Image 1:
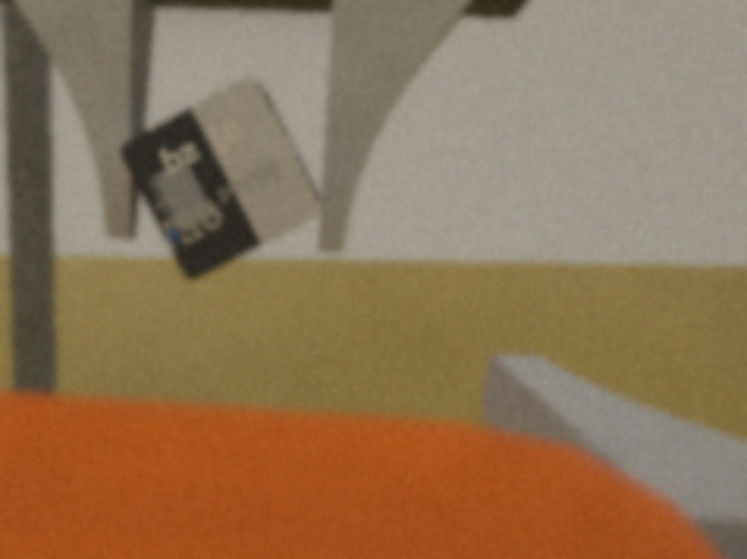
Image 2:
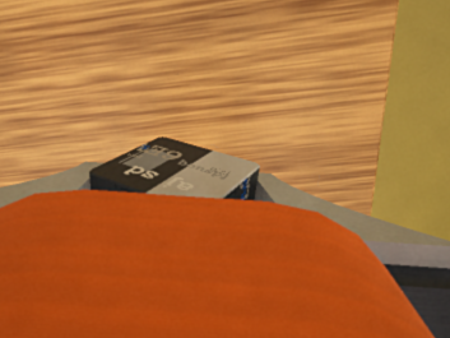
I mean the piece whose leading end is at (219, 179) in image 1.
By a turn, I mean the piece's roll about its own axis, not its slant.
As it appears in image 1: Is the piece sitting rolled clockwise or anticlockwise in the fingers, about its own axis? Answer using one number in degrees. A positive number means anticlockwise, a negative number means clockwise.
+30.8
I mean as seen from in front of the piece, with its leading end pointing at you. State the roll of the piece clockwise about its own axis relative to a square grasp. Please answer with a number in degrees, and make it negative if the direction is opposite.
-30.8
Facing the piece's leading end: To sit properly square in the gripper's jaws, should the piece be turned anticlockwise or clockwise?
Clockwise
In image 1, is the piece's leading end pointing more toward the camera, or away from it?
Toward
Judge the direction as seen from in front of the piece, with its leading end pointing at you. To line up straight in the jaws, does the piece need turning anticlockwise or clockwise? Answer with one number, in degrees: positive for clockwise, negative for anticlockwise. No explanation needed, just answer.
+30.8
